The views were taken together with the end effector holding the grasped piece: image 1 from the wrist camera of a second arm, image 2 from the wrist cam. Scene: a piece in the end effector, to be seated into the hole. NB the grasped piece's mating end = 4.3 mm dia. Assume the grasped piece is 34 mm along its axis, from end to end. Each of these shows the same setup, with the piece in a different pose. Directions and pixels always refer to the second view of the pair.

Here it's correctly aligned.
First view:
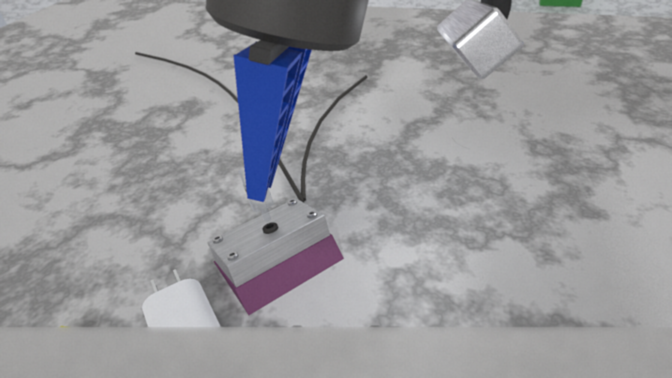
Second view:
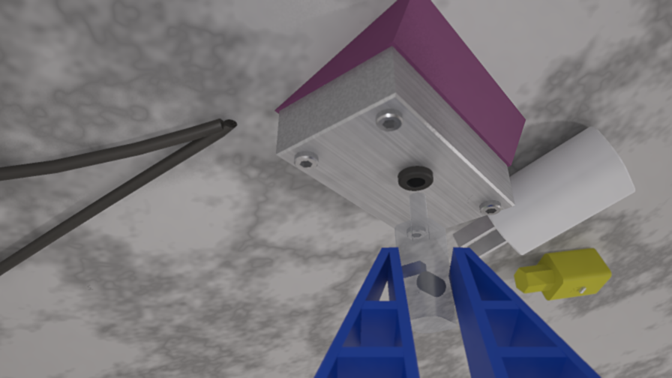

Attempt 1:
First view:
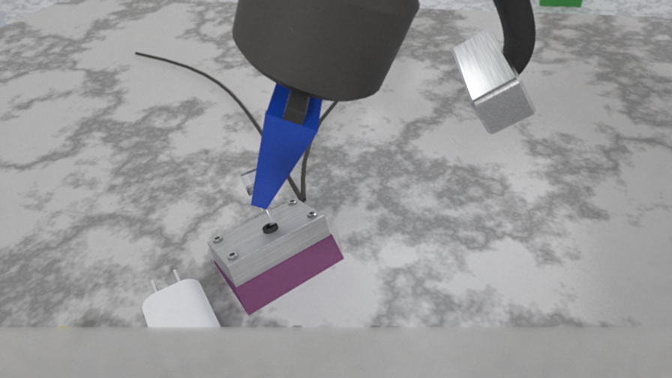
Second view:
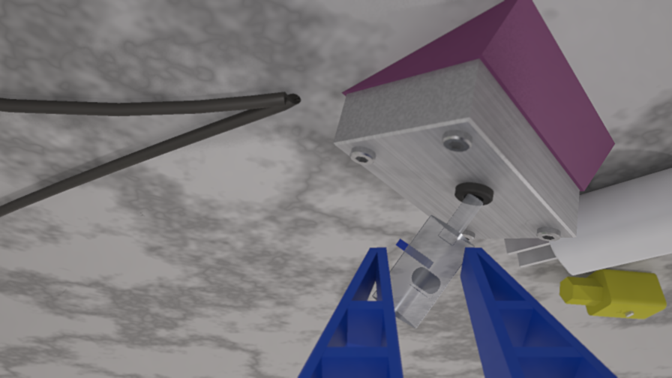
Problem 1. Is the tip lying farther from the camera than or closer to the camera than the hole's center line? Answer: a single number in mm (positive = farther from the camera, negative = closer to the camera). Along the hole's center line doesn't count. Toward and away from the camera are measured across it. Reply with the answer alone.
-2.8
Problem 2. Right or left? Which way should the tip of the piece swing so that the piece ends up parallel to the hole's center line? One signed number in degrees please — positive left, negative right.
26
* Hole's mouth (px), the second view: [473, 198]
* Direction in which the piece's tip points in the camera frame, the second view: [0.59, -0.81, 0.04]

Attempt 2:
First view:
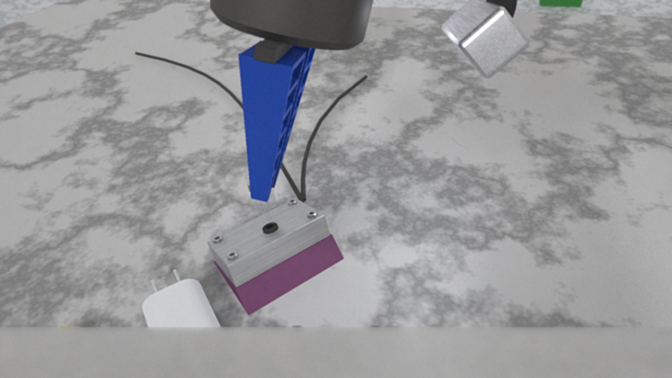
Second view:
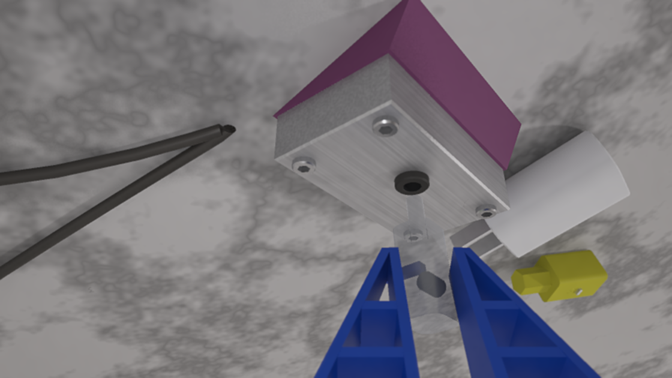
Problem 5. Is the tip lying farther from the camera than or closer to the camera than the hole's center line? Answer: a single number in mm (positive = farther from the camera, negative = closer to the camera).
-1.1
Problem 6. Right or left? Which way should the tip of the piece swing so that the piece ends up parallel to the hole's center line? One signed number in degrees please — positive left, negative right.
-2
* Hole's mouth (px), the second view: [412, 187]
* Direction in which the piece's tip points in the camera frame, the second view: [-0.03, -0.82, 0.58]

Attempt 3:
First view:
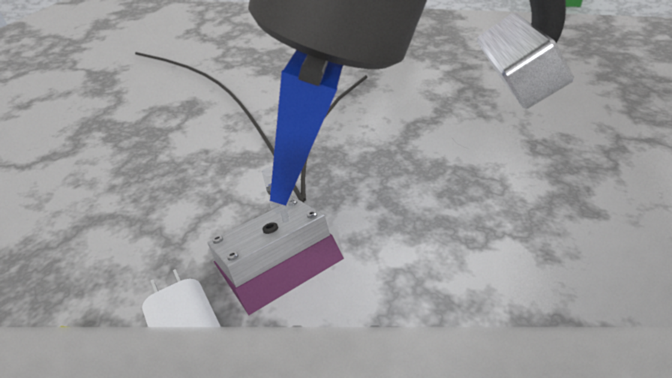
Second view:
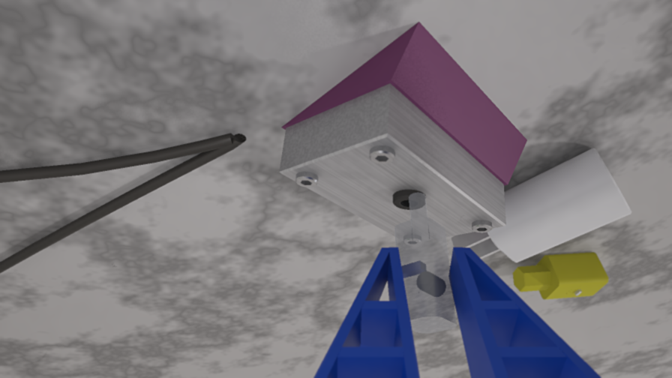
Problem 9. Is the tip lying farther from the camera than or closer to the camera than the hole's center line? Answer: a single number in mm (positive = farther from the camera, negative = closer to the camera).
-11.0
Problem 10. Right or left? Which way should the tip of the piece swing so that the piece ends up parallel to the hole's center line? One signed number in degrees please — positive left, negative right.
-5
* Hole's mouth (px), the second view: [409, 203]
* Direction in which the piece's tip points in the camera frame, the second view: [0.00, -0.85, 0.52]

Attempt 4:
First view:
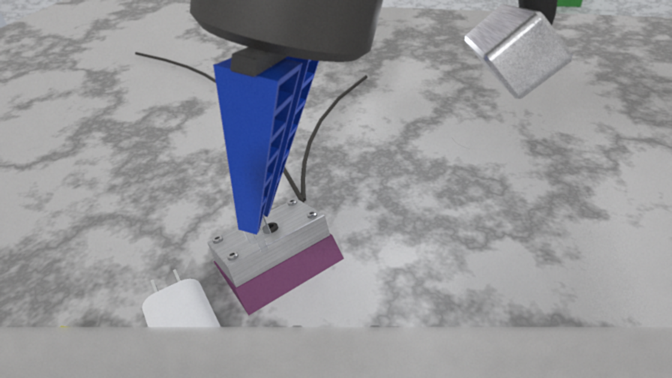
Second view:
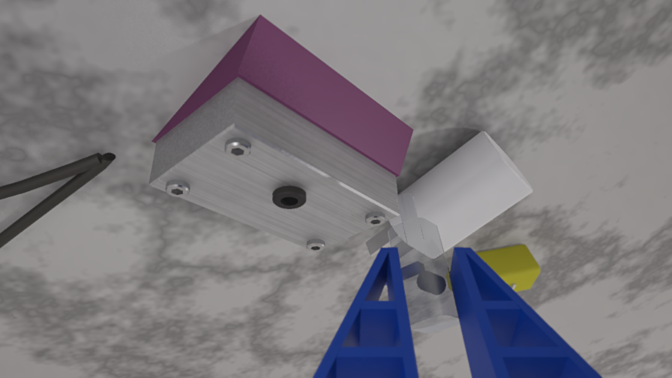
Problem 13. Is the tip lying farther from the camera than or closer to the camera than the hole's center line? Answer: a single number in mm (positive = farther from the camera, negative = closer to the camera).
-6.6
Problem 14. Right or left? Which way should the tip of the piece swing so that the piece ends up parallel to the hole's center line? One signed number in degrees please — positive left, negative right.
-6
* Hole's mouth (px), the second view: [289, 201]
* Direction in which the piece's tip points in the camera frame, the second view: [-0.14, -0.84, 0.52]
